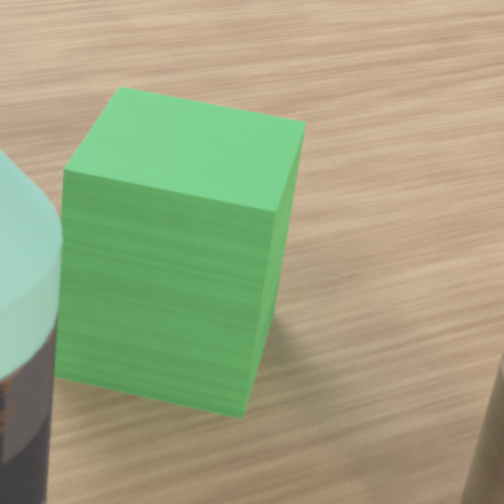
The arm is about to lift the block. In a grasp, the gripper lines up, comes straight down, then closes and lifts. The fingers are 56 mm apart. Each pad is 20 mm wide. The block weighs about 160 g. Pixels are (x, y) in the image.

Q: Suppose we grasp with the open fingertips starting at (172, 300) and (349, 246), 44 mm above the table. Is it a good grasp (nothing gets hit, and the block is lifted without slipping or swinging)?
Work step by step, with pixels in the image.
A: Way in: clear.
The fingers overlap it by 20 mm from their tips.
They only catch its edge, so the first finger pushes it aside.
Answer: No.
